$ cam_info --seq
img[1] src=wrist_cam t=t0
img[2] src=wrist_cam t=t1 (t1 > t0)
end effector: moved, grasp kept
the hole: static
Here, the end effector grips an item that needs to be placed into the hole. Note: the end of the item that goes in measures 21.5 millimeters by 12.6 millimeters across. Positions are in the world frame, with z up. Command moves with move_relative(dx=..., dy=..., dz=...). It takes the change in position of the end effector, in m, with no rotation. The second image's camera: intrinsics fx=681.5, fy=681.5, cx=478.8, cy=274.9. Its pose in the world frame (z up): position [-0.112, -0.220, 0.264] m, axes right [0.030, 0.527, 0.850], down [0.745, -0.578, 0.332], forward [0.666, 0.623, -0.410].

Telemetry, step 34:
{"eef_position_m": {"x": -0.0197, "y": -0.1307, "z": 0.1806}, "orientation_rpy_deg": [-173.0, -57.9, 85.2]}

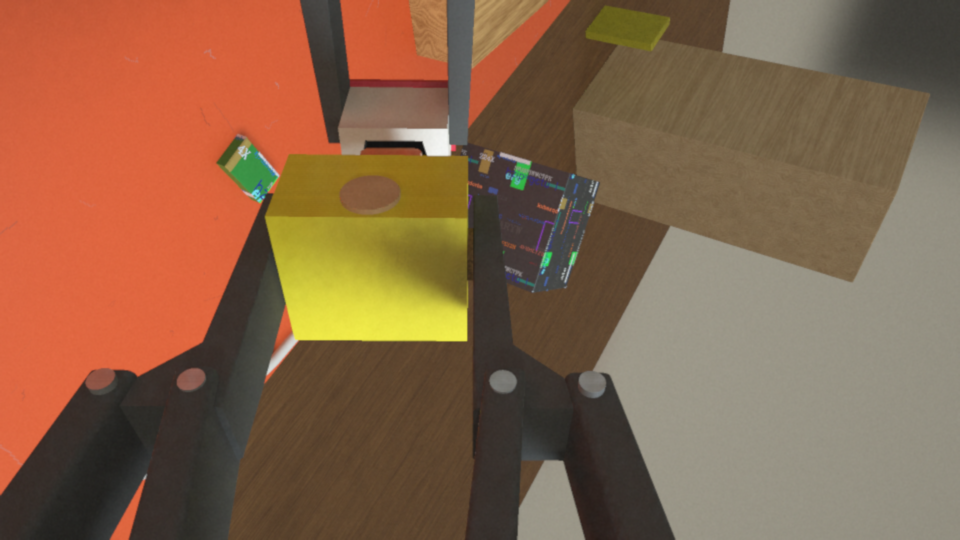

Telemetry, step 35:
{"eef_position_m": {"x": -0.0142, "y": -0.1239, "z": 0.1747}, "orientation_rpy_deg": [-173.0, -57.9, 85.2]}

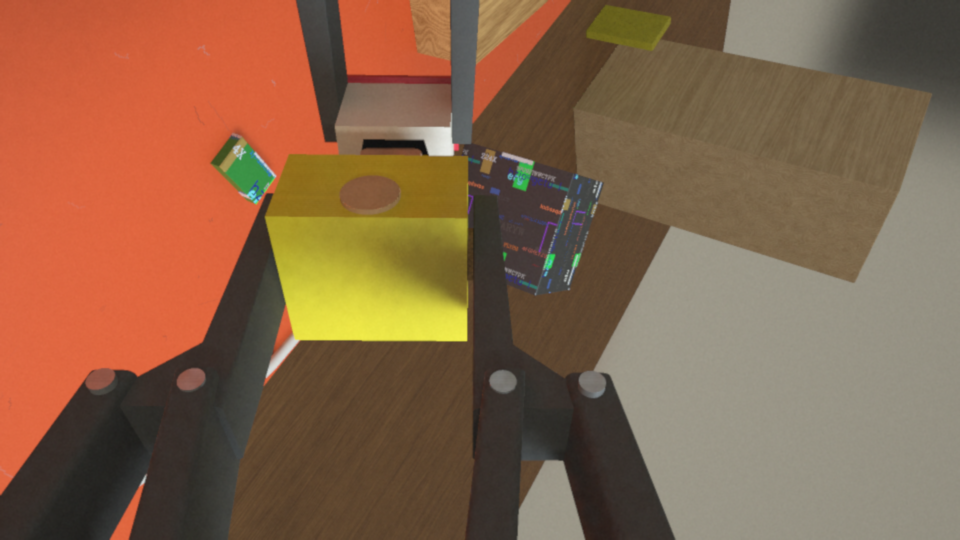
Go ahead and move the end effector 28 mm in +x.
move_relative(dx=0.0280, dy=0.0000, dz=0.0000)
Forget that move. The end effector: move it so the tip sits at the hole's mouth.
move_relative(dx=-0.0001, dy=0.0020, dz=-0.0009)
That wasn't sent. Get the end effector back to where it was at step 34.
move_relative(dx=-0.0055, dy=-0.0068, dz=0.0059)
